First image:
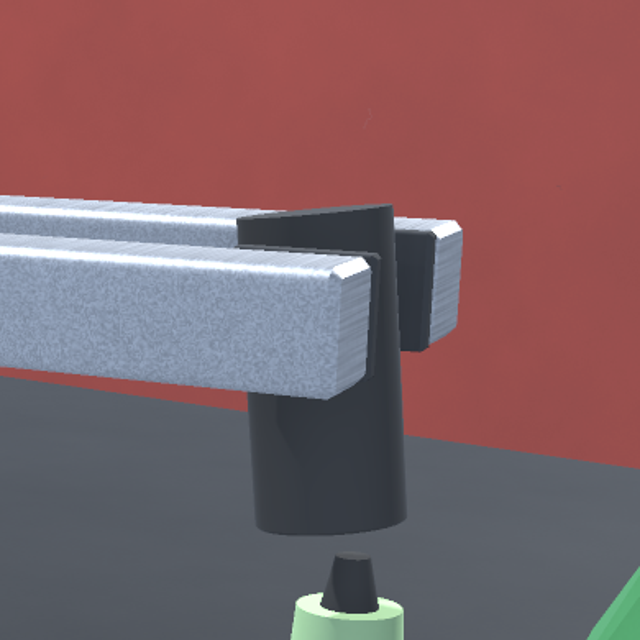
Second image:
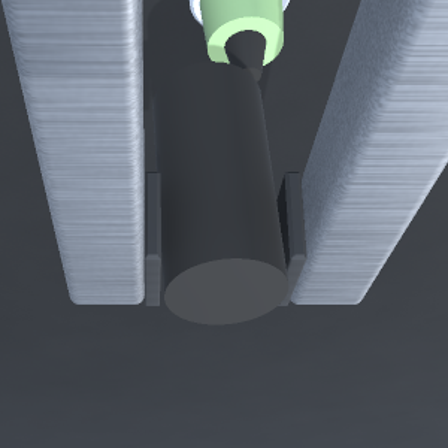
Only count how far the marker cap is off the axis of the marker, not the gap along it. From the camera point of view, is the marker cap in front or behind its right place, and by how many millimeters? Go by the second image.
In front, 2 mm
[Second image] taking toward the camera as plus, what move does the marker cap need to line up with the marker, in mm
-2 mm
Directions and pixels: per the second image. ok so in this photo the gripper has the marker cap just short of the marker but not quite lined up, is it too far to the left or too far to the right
too far to the left
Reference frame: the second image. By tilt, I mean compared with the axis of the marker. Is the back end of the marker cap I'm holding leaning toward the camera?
Yes.
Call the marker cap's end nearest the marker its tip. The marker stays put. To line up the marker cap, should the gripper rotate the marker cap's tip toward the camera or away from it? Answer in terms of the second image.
Rotate the tip 7° toward the camera.
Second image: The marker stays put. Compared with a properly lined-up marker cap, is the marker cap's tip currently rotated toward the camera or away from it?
The tip is rotated 7° away from the camera.
